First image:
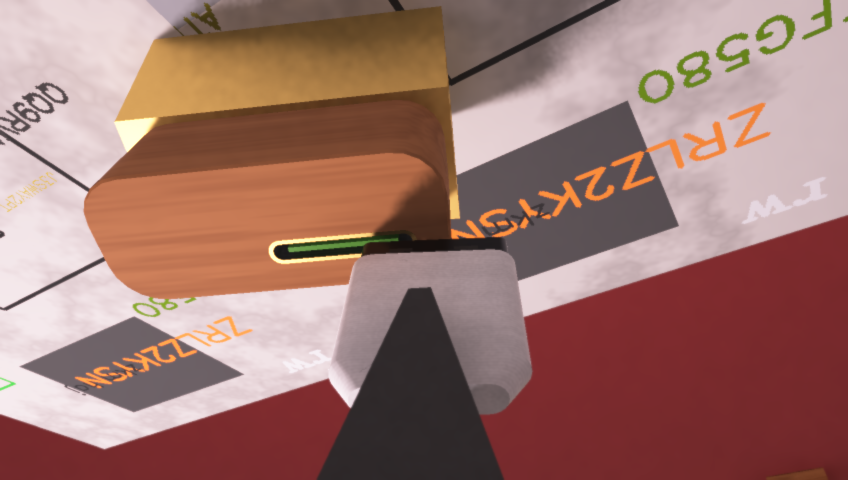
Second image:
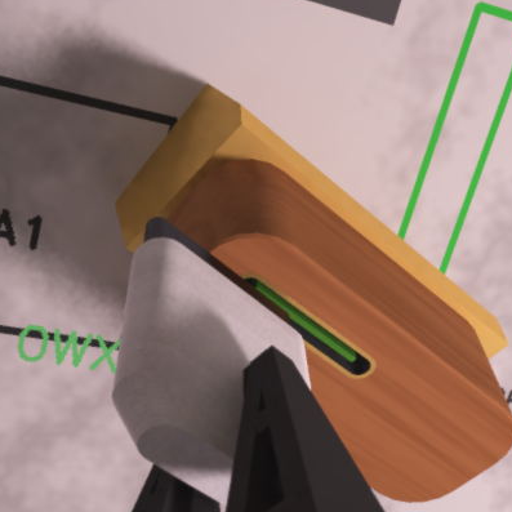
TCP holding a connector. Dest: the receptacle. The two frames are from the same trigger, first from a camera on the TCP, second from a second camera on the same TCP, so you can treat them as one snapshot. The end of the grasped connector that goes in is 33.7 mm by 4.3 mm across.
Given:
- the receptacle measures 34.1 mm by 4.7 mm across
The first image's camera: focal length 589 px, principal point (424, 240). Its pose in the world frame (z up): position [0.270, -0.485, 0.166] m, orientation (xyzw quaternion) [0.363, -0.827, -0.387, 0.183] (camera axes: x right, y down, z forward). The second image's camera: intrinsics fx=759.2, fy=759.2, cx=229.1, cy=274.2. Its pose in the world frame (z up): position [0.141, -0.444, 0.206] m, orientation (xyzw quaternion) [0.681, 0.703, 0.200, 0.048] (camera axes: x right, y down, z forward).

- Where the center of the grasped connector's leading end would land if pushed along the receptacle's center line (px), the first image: (434, 239)
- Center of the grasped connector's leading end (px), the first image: (434, 246)
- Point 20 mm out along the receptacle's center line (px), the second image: (317, 400)
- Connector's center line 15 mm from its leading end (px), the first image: (432, 285)
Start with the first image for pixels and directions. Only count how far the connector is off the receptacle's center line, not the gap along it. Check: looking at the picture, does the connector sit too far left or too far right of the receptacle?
Too far right
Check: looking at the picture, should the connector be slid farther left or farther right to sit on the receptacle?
Farther left
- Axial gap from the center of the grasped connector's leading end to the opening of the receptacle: 2.9 mm
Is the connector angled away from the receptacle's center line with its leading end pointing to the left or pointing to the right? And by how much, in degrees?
Right, 1°
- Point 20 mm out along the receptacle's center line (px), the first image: (330, 299)
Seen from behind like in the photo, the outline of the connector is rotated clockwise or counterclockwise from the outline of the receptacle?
clockwise
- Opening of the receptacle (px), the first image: (342, 247)
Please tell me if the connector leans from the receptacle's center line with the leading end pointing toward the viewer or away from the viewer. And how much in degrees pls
0°
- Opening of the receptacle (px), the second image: (306, 328)
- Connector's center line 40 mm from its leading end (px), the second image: (224, 442)
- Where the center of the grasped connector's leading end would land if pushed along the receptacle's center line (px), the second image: (220, 265)
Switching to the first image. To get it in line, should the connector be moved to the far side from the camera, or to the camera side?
To the far side from the camera, 5.1 mm.
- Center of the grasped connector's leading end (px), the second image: (220, 274)
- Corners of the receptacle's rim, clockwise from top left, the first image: (272, 244), (410, 232), (412, 249), (277, 260)
